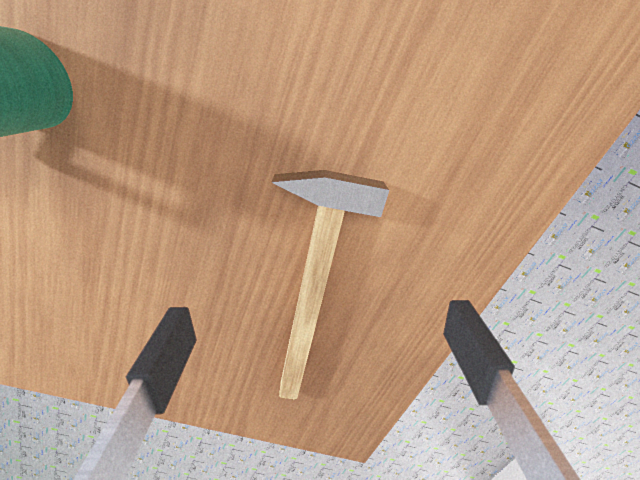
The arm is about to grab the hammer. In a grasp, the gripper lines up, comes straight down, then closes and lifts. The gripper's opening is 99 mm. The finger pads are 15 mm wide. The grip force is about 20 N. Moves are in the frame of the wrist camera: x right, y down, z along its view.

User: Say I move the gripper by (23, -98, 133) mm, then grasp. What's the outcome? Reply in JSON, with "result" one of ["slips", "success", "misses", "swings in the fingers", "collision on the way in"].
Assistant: {"result": "misses"}

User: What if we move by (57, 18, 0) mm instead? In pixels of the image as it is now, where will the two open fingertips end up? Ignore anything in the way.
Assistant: (339, 369) and (591, 362)

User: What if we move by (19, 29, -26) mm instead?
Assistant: (221, 441) and (540, 432)
